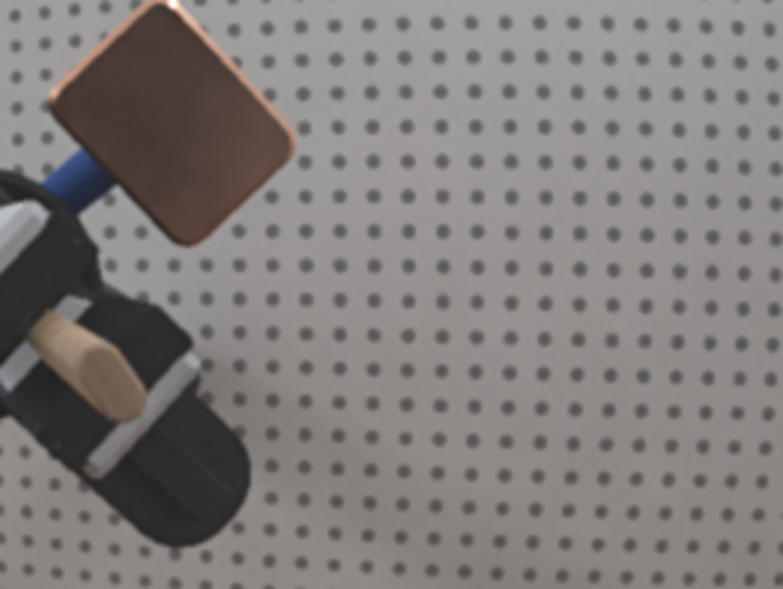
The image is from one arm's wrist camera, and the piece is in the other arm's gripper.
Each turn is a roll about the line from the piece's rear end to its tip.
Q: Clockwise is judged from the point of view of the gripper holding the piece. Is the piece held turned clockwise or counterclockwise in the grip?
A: counterclockwise
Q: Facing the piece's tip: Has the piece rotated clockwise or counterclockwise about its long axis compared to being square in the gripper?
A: clockwise
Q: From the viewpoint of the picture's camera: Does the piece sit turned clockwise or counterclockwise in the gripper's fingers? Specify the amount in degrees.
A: clockwise, 11°
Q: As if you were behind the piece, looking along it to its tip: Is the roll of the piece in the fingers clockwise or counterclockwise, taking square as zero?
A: counterclockwise
